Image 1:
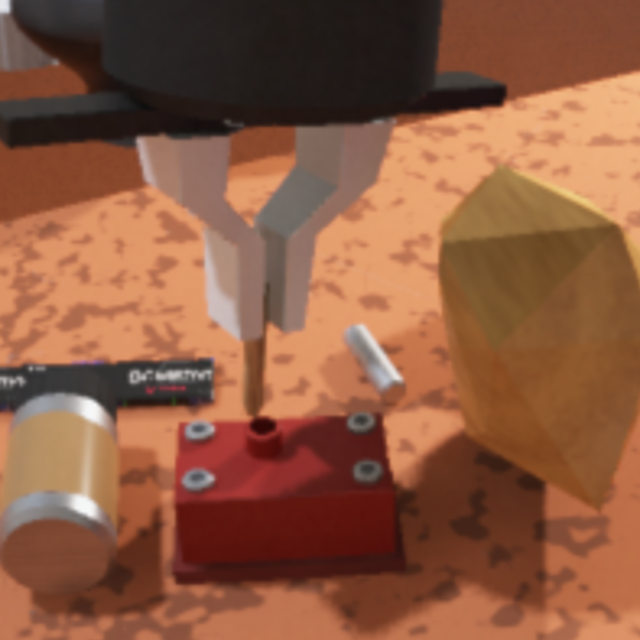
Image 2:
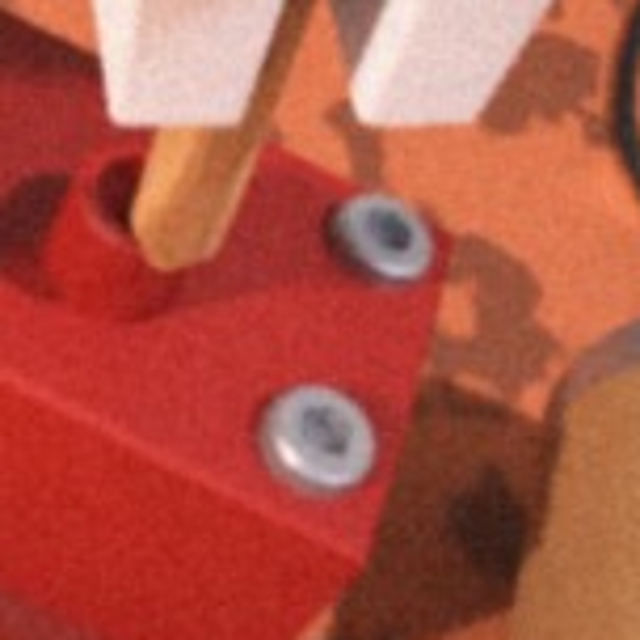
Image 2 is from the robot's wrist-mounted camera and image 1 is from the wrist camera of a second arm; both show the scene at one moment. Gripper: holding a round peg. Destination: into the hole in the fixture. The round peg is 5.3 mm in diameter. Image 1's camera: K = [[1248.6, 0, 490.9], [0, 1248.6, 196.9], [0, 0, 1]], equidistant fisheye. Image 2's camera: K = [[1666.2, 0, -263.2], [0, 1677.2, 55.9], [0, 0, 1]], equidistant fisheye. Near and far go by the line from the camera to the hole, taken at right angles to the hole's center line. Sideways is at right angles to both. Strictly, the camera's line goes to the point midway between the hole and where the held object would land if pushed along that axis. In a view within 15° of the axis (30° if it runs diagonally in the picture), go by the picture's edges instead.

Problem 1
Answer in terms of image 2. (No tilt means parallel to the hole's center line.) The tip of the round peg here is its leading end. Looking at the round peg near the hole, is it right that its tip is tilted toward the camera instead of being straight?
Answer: No
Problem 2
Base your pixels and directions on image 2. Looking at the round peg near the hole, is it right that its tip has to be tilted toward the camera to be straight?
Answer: Yes
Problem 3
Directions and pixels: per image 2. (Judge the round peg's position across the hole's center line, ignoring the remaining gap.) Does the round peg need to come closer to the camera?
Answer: No.
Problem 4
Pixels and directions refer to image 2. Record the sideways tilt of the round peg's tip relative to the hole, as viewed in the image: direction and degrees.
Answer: Right, 5°
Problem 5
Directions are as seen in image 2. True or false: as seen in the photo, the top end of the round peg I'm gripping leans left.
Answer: True
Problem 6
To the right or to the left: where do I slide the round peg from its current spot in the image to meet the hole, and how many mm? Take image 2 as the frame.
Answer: To the left, 2.5 mm
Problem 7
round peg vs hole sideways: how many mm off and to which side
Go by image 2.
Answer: 2.5 mm, right
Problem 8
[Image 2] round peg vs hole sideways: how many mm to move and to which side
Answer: 2.5 mm, left
